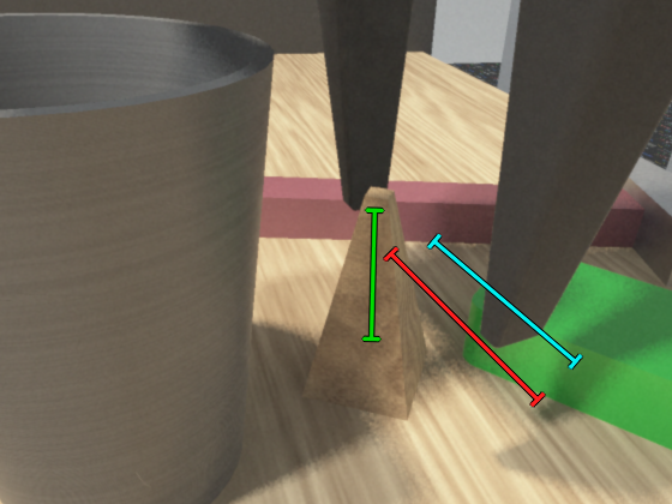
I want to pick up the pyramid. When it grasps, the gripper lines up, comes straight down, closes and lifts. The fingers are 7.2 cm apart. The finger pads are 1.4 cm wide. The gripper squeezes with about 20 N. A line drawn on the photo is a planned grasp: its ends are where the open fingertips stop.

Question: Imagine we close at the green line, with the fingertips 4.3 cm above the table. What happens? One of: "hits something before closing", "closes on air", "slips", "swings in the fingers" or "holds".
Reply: holds
